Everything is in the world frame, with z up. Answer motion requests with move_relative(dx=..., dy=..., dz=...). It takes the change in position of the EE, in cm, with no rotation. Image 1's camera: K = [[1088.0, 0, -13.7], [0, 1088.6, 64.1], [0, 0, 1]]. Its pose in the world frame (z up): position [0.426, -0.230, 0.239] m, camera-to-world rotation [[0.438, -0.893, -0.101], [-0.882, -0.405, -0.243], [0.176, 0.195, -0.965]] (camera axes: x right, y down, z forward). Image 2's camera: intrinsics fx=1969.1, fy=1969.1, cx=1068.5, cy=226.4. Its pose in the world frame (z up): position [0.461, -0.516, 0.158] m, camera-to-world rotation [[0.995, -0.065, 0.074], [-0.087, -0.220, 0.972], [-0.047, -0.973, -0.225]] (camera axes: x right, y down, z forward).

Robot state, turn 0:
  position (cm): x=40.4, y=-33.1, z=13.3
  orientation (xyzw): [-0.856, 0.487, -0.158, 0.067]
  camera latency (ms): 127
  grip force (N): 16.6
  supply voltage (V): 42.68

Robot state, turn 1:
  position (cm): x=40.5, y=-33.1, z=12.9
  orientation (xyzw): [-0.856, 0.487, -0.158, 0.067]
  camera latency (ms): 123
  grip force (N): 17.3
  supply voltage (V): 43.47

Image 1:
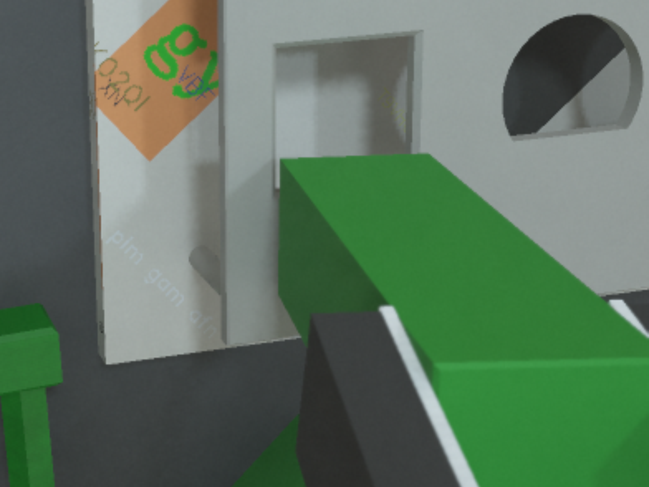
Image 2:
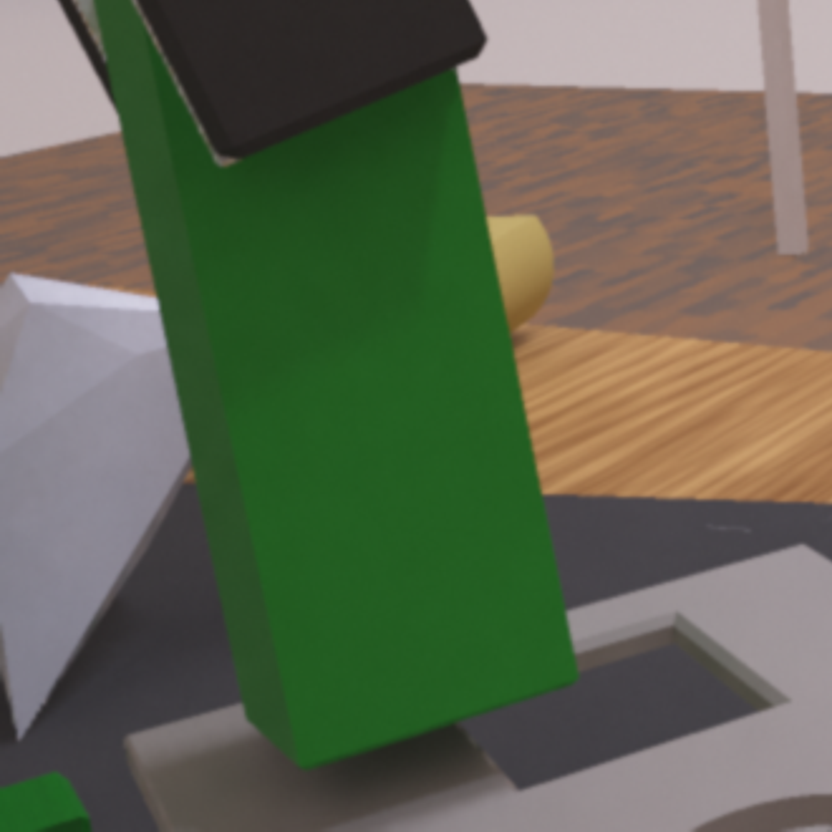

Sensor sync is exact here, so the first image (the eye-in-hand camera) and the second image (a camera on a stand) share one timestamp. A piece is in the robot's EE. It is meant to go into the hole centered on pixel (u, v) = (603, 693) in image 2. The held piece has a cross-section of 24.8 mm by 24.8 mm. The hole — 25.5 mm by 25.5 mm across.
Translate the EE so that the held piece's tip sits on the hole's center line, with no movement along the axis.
move_relative(dx=1.6, dy=0.8, dz=0.0)
